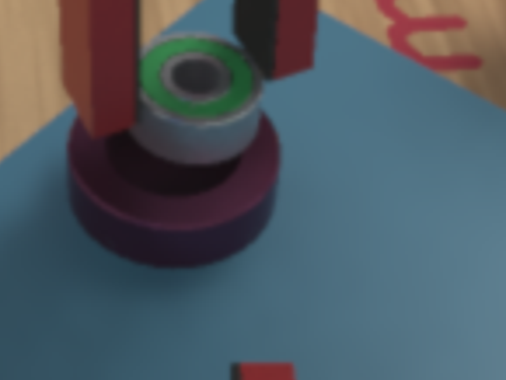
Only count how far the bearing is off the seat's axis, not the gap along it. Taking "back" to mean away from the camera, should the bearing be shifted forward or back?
forward
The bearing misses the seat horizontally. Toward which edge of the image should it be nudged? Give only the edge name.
left
